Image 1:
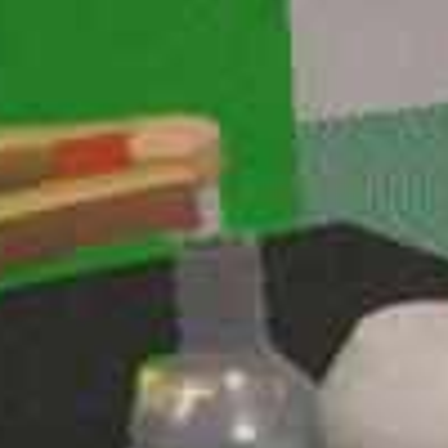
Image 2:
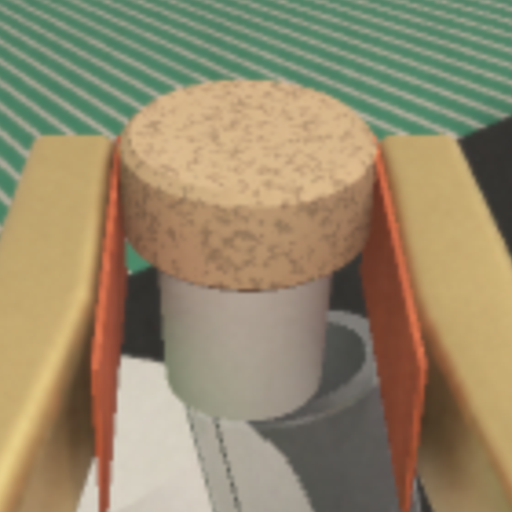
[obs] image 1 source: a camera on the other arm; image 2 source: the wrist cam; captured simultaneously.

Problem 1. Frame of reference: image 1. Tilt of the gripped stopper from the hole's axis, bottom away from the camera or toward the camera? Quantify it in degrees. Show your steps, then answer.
If it were straight, the gripped stopper would be seen about 75° from end-on
It's seen about 63° from end-on
Its upper end leans 75 - 63 = 12° toward the camera, so its bottom points away from the camera
Answer: away, 12°

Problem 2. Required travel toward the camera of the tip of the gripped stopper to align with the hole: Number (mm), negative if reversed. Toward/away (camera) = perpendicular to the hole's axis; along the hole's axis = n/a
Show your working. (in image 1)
Image 1: bottom at [194, 227], hole at [216, 241]
Image 2: bottom at [243, 371], hole at [285, 363]
Let g be the gap along the axis, d the offset away from image 1's camera, and s the offset to the right in image 1
s ≈ -5.5 mm
In image 1 it looks 4.3 mm out along the axis: 0.96 g + 0.28 d = 4.3
In image 2 it looks -4.4 mm across the axis (right is positive): -1.0 d + 0.05 s = -4.4
Solving: g = 3.3 mm, d = 4.1 mm
Answer: 4.1

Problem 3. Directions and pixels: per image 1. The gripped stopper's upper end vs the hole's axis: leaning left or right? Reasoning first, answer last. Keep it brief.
Bottom at [194, 227]
20 mm back along its center line: [179, 162]
If it were straight, that would be at [188, 156]
The difference has a component of 8.8 px left
At about 3.78 px/mm, that's 8.8 / 3.78 = 2.3 mm
Its upper end leans asin(2.3 / 20) = 7° that way, so its bottom points right
Answer: left

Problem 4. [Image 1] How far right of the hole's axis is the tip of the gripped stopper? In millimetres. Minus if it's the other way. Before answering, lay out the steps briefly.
Bottom at [194, 227], hole at [216, 241]
Gap along the axis ≈ 3.2 mm
Pushed straight in, it lands at [195, 238]
Its miss has a component of 20.1 px left
Scale that way ≈ 3.66 px/mm
Offset = 20.1 / 3.66 = 5.5 mm
Answer: -5.5

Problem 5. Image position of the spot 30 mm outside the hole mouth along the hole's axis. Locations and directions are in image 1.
[207, 133]

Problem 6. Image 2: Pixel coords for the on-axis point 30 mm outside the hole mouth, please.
[228, 111]

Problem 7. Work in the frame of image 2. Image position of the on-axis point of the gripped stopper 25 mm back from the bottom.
[247, 163]

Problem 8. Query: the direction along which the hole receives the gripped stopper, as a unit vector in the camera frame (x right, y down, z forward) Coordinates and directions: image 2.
[0.21, 0.91, 0.36]

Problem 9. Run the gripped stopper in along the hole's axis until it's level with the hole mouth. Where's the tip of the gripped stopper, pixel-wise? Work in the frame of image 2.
[249, 397]

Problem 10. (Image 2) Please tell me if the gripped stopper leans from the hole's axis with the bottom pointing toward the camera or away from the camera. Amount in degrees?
away, 8°

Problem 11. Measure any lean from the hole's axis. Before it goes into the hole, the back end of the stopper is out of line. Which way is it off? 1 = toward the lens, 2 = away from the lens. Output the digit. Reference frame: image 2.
1

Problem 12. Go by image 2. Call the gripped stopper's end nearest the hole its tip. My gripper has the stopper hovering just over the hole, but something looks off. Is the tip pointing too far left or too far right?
Too far left.

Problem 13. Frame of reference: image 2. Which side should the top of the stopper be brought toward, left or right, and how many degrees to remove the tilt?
Left, 12°
